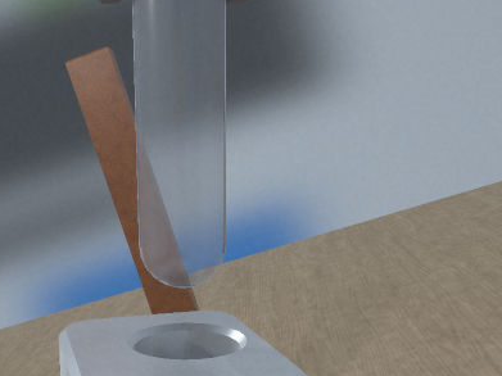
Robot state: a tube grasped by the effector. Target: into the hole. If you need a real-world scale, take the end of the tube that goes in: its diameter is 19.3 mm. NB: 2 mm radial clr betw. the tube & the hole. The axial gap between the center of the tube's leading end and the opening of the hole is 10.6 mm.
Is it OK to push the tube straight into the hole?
No. Shift the tube 6 mm toward the camera. Then slide it straight in.
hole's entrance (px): (186, 339)
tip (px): (183, 285)
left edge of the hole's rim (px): (133, 340)
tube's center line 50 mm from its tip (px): (179, 54)
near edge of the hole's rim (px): (187, 357)
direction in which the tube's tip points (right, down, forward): [0.02, 0.98, 0.20]
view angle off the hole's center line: 72°
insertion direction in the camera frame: [0.02, 0.98, 0.20]
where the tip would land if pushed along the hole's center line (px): (183, 331)
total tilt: 0°
